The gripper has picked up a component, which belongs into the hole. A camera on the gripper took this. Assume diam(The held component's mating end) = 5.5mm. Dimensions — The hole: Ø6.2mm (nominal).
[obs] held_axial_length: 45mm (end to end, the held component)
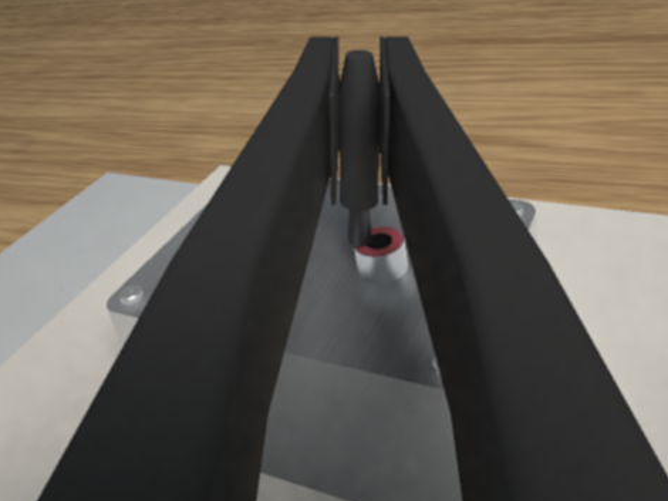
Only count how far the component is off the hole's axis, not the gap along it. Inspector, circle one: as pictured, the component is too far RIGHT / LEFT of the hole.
Left
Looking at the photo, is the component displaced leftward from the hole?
Yes
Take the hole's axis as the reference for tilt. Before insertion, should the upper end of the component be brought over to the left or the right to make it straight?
left
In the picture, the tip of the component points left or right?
left
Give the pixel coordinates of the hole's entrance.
(378, 241)
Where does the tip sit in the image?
(359, 242)
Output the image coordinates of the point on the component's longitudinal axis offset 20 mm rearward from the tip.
(359, 164)
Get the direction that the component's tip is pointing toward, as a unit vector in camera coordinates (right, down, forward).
[0.00, 0.92, 0.39]
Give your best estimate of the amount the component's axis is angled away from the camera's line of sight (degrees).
54
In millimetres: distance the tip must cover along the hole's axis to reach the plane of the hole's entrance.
0.4 mm
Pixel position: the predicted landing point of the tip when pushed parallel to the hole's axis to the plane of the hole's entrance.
(359, 243)
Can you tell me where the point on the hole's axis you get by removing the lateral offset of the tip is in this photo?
(378, 239)
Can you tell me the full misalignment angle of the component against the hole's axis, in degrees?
8
